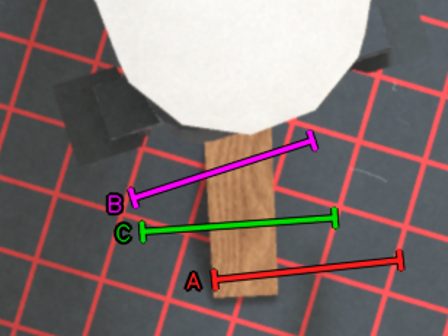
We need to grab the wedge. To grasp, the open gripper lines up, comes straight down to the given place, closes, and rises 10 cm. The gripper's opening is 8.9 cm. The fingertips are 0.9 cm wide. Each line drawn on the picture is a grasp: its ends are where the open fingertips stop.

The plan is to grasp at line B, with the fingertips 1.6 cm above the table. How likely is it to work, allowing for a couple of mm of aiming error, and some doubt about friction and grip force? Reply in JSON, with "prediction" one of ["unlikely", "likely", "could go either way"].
{"prediction": "likely"}
